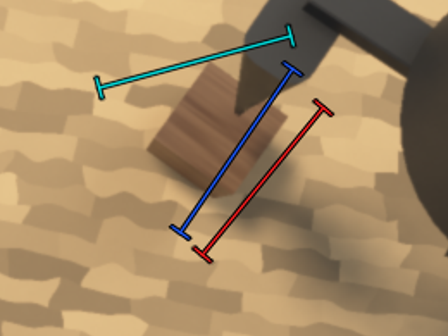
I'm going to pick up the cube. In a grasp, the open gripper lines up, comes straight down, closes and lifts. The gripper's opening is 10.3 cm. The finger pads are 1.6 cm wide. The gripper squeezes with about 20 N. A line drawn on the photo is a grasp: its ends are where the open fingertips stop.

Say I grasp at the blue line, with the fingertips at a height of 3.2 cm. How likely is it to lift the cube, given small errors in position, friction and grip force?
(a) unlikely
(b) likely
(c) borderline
b
